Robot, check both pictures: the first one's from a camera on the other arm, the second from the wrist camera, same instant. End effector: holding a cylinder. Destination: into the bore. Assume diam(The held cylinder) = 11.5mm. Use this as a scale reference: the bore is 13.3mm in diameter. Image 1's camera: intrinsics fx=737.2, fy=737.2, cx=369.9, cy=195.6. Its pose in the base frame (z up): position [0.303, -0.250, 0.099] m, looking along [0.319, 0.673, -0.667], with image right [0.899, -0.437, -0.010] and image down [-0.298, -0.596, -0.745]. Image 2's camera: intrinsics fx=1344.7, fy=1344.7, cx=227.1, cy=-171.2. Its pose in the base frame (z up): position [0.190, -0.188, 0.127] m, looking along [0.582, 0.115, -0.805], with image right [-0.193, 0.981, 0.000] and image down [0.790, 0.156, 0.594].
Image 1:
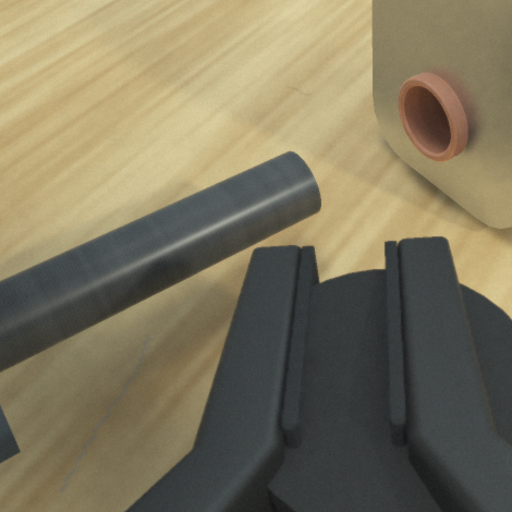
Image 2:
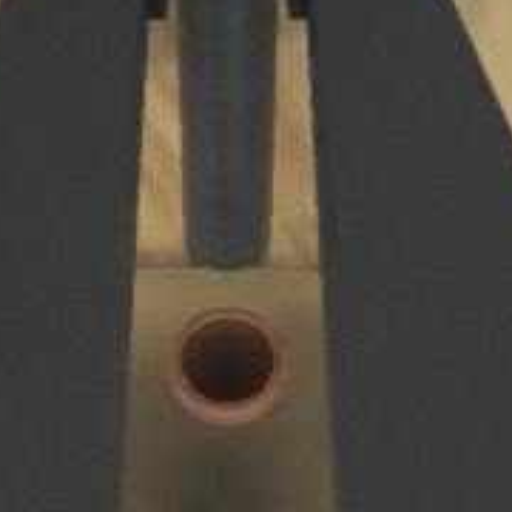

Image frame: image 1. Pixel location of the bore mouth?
[424, 121]

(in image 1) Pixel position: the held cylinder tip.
[302, 182]

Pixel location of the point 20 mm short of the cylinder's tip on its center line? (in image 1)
[195, 233]

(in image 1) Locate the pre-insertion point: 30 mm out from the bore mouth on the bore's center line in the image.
[287, 186]

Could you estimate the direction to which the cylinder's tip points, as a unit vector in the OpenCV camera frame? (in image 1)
[0.80, -0.41, 0.44]

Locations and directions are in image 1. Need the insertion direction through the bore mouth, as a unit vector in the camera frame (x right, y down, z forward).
[0.80, -0.41, 0.44]

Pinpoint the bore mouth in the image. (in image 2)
[227, 357]

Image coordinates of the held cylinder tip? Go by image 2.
[227, 233]

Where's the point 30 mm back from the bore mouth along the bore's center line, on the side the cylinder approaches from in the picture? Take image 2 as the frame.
[227, 223]

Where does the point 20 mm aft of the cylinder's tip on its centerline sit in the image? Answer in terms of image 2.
[227, 130]

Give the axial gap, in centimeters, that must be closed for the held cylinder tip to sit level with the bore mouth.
2.7 cm

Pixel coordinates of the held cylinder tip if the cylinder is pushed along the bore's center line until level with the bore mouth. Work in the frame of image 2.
[227, 352]

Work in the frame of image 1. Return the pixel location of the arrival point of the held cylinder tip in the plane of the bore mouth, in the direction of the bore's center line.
[424, 124]

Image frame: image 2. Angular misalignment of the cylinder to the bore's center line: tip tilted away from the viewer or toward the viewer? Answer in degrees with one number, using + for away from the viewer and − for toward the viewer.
0

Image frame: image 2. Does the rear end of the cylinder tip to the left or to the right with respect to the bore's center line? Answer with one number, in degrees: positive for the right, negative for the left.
0

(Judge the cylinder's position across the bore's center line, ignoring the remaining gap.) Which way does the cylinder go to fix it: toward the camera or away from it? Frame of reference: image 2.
Toward the camera, 1 mm.

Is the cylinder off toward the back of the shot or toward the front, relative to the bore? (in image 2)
Toward the back

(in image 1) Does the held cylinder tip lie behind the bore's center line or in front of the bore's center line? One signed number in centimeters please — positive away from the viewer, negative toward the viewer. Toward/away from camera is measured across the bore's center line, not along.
0.0
